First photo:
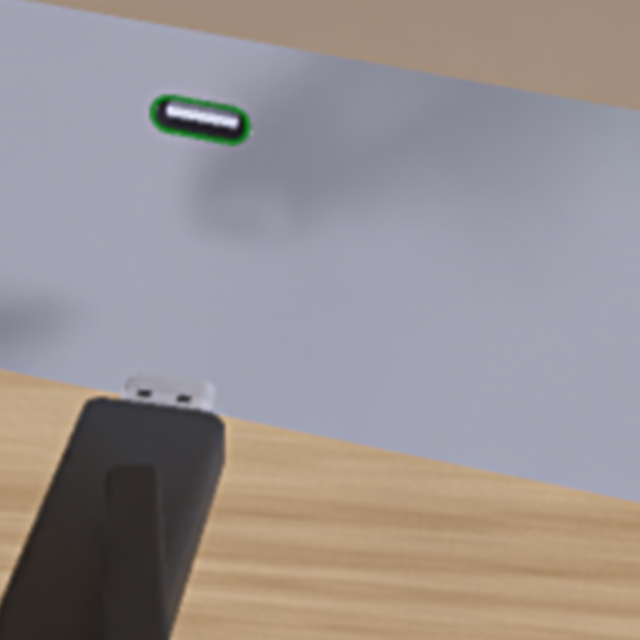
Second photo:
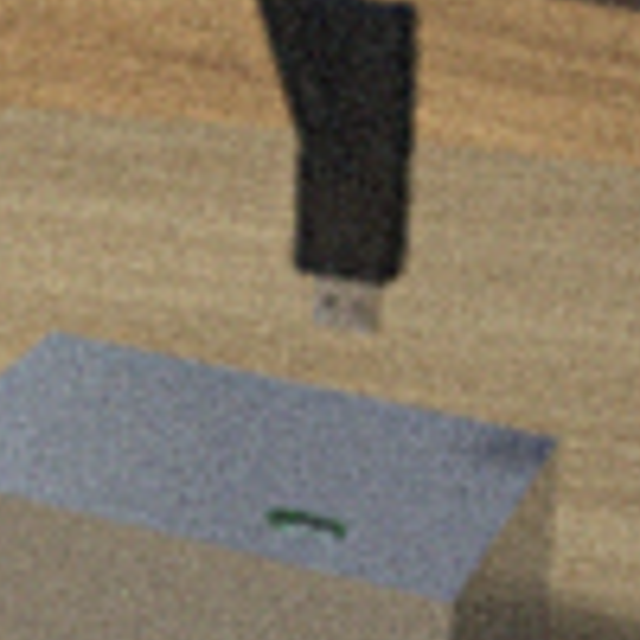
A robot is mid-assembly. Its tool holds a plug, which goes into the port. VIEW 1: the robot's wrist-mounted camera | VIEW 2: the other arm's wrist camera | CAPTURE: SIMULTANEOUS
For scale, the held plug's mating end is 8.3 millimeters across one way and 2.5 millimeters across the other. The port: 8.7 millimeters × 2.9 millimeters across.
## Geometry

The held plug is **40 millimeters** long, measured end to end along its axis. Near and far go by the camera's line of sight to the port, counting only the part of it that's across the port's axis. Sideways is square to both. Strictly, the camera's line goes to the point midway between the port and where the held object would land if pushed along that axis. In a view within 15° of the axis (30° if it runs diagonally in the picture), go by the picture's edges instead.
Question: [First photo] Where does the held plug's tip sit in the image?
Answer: (172, 385)
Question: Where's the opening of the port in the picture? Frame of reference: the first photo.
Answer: (200, 119)
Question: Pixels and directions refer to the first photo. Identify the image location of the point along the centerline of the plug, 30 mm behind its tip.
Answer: (90, 607)
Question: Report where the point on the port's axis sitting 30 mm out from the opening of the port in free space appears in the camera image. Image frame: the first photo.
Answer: (126, 268)
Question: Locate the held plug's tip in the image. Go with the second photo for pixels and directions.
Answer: (346, 326)
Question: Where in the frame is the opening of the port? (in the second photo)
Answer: (305, 524)
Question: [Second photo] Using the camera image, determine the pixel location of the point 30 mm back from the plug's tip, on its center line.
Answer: (358, 84)
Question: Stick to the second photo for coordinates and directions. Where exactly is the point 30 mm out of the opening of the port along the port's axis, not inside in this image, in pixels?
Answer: (305, 290)
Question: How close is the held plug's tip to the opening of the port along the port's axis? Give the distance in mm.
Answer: 16.6 mm
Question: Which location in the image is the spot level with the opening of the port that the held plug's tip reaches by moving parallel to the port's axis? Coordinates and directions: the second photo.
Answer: (345, 446)
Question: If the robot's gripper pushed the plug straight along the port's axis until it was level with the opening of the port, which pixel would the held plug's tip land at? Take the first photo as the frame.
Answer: (206, 300)
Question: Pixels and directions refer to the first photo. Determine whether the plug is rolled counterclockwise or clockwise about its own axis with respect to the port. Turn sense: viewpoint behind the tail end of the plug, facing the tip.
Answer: counterclockwise
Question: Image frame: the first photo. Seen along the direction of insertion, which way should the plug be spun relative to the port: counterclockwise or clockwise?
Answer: It should be spun clockwise.
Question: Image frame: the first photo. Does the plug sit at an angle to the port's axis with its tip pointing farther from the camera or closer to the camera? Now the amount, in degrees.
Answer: closer, 5°
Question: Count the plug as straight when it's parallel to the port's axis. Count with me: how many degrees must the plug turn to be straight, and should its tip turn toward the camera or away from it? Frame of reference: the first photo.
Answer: 5 degrees, away from the camera.
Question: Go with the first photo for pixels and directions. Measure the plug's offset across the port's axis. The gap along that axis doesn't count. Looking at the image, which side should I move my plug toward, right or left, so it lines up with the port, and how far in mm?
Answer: Left, 7.6 mm
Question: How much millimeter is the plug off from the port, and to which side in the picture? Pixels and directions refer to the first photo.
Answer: 7.6 mm to the right
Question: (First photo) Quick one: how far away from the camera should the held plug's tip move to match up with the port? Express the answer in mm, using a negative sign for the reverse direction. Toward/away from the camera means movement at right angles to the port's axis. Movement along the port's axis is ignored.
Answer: -17.2
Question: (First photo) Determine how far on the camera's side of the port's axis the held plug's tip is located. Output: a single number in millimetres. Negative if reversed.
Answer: -17.2
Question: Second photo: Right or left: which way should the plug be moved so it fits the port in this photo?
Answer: left
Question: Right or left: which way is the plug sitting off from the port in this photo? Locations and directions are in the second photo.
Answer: right
